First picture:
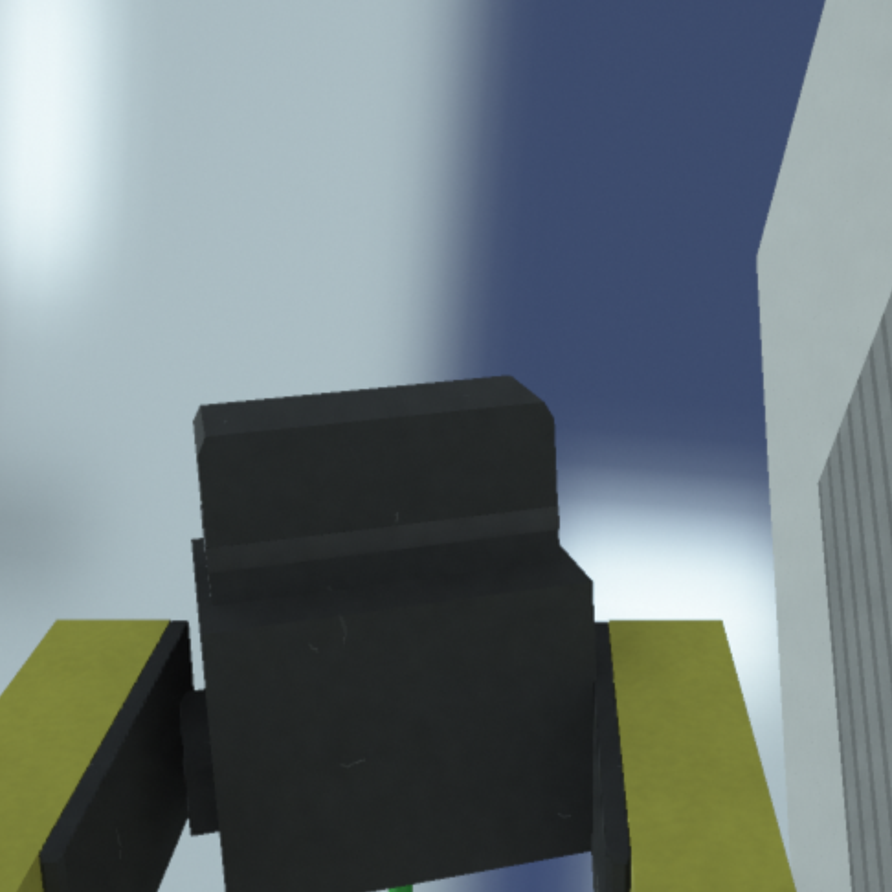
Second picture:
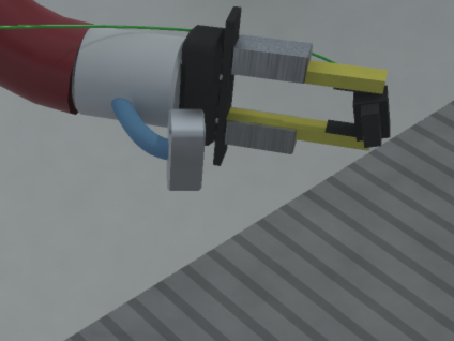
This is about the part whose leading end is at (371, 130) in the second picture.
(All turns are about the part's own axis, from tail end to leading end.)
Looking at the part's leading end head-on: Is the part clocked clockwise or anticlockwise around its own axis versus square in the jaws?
anticlockwise
